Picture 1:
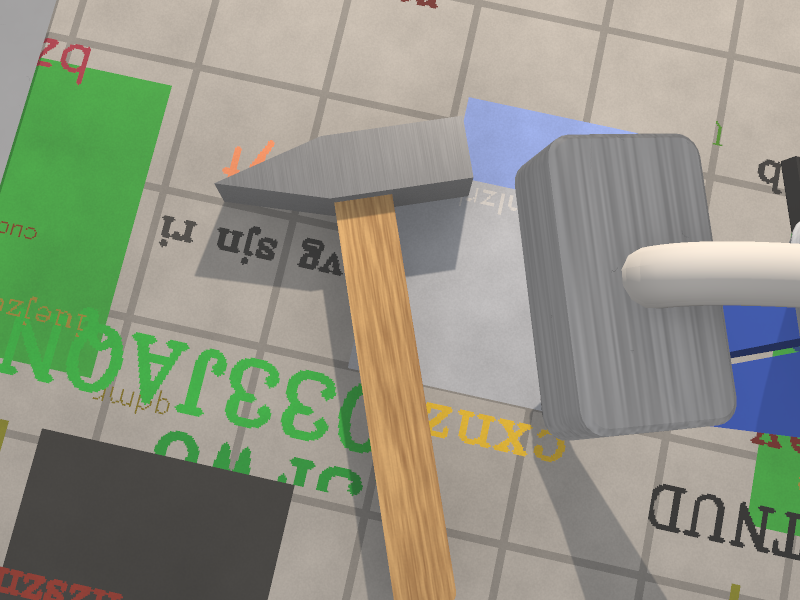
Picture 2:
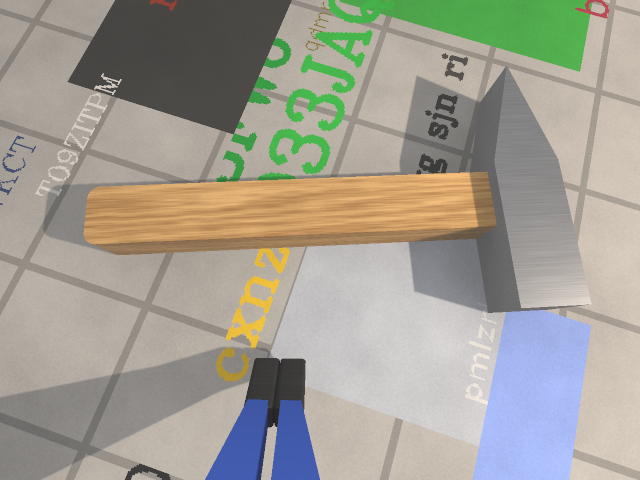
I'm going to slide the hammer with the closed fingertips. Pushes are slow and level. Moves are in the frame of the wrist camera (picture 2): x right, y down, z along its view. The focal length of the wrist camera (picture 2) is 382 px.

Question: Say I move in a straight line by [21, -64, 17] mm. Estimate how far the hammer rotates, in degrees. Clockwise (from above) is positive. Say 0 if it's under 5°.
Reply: 16
